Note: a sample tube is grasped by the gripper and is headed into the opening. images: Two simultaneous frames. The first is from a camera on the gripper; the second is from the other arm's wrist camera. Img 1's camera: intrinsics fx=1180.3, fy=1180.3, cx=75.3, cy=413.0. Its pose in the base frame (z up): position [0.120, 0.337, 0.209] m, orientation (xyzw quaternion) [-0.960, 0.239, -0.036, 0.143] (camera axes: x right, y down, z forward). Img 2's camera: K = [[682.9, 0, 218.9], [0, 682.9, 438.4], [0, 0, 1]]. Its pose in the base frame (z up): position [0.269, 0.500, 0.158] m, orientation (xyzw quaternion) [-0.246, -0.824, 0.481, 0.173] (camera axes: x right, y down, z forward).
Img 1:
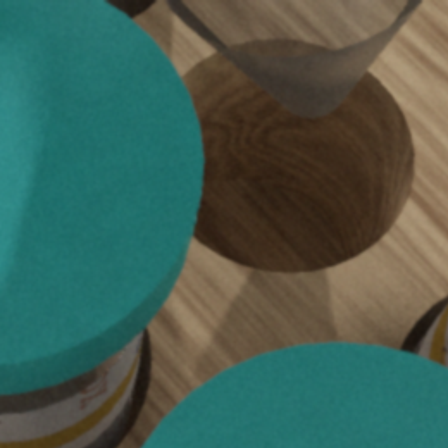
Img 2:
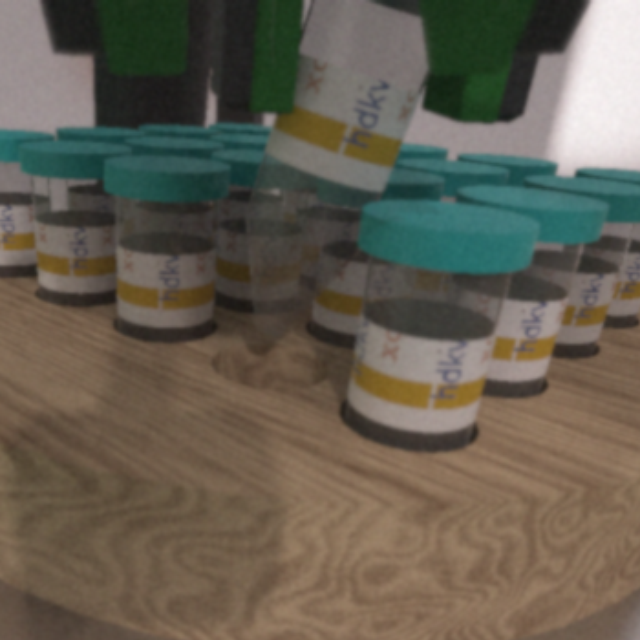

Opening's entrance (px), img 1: (283, 152)
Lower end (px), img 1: (312, 91)
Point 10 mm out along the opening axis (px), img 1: (299, 101)
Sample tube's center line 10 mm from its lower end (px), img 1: (308, 27)
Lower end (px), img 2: (268, 329)
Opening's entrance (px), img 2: (270, 365)
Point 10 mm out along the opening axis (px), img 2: (273, 325)
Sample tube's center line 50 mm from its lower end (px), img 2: (349, 97)
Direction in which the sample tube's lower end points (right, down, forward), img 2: [-0.28, 0.83, 0.49]
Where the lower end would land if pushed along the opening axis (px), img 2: (265, 368)
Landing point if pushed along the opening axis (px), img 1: (296, 139)
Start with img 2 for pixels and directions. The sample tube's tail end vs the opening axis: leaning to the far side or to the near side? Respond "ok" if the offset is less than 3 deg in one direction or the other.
ok
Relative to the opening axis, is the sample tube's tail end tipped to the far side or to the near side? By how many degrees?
Near side, 0.6 deg
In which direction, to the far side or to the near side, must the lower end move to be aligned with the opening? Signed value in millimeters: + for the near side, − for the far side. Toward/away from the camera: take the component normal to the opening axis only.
-1.8
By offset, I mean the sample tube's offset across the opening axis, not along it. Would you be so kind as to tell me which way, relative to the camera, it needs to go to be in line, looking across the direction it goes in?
Away from the camera
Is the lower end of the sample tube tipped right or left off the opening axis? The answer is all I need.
Left
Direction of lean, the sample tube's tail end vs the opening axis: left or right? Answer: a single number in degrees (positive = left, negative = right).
-13.6
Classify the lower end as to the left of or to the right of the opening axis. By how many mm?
Left, 1.1 mm
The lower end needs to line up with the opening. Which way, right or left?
Right
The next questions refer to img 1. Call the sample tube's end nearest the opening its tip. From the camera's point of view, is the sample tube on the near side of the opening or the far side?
The far side.
